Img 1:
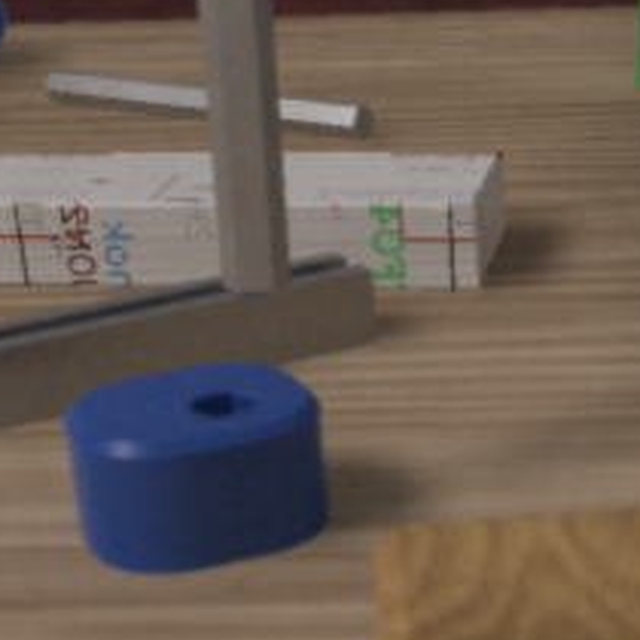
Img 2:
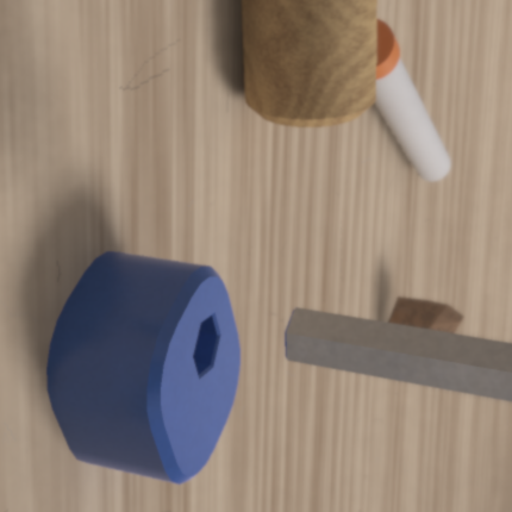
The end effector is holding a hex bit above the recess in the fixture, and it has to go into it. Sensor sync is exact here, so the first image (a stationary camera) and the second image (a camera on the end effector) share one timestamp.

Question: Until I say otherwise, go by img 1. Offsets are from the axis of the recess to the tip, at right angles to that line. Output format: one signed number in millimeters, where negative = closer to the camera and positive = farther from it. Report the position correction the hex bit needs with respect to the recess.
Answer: -1.1
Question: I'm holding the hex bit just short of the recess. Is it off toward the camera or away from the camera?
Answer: It's off away from the camera.
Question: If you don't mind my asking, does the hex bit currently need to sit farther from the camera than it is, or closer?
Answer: closer
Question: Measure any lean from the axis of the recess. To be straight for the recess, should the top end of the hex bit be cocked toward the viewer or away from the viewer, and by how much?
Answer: Toward the viewer, 2°
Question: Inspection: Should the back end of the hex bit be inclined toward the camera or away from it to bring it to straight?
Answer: The back end should be inclined 2° toward the camera.
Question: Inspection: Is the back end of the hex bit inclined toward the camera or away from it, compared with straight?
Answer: The back end is inclined 2° away from the camera.
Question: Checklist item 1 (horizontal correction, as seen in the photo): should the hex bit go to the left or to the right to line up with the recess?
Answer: Left
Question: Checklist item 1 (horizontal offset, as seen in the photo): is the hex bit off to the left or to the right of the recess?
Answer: Right
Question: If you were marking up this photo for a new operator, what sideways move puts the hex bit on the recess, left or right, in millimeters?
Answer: Left, 4.6 mm
